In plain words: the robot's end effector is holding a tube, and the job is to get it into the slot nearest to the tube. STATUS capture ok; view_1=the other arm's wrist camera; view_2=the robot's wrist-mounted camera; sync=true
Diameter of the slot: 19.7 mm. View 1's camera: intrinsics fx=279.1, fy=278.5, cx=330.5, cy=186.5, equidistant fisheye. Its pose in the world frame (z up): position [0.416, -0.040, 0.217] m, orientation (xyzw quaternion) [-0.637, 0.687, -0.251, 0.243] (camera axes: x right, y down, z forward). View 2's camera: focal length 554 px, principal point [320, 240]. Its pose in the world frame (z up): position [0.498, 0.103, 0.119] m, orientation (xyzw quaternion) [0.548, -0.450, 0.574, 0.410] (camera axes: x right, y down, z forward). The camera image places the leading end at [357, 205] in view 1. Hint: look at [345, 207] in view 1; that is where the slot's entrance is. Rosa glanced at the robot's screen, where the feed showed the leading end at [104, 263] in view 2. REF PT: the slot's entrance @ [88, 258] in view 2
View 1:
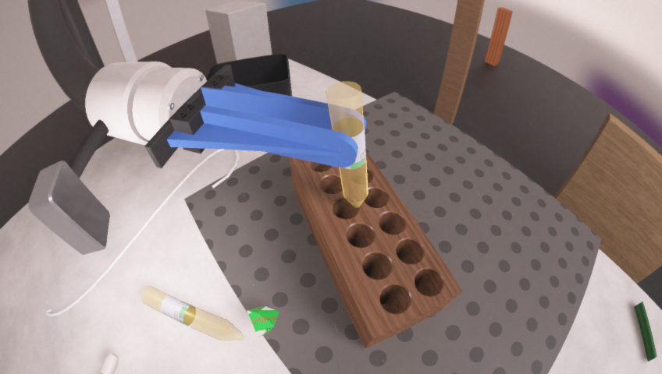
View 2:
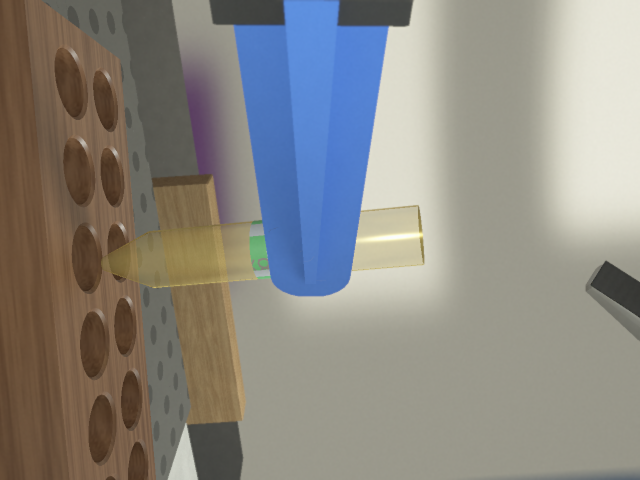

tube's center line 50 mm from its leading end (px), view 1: [351, 157]
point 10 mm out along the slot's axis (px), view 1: [345, 199]
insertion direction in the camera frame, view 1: [0.01, 0.65, 0.76]
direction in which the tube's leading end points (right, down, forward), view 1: [0.14, 0.64, 0.76]
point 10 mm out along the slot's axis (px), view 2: [121, 255]
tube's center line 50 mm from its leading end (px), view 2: [259, 249]
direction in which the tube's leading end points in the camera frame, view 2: [-0.99, 0.09, 0.12]
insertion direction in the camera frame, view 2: [-1.00, 0.07, 0.00]
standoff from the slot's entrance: 1.5 mm
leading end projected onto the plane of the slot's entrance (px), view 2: [100, 264]
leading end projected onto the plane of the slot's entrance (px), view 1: [356, 206]
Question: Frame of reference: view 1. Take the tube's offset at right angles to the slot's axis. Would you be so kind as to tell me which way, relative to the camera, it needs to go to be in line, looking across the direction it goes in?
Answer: Toward the camera
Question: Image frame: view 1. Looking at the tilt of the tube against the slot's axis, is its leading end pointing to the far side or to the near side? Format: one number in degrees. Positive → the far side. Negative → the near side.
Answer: +2
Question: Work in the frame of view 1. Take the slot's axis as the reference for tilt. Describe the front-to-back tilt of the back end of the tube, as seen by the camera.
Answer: Leaning toward the camera
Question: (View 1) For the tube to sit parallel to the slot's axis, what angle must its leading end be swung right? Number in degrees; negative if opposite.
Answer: -7
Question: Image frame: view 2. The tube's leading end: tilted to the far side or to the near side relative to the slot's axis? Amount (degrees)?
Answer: far side, 7 degrees
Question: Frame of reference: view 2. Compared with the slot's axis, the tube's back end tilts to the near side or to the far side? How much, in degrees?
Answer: near side, 7 degrees
